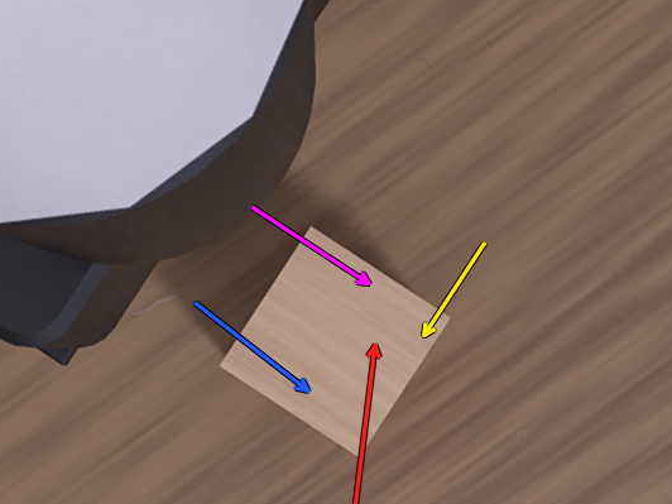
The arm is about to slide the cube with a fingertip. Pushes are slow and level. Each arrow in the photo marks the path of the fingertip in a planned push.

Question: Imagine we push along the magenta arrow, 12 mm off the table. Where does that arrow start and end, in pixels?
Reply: From (253, 207) to (368, 283)

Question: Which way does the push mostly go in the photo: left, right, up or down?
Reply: right

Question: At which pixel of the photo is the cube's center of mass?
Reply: (334, 342)

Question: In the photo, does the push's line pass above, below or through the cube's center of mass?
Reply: Above it

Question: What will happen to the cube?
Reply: It slides, and turns clockwise by about 25° (seen from above).
